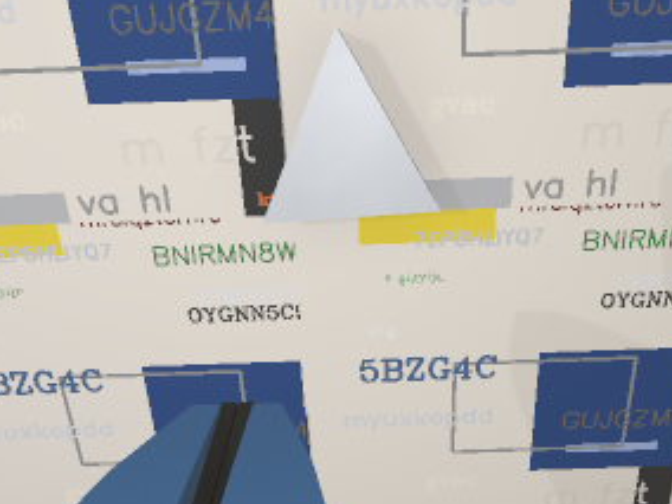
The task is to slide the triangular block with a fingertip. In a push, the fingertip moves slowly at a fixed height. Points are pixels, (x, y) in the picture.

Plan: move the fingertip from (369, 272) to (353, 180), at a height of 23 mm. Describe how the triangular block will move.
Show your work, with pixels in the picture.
In the picture, it goes mostly up.
The center of mass is at (347, 150).
The push's line passes through the center of mass.
Pushing up, through the center of mass, slides it with almost no turn.
Answer: It slides along with almost no turn.
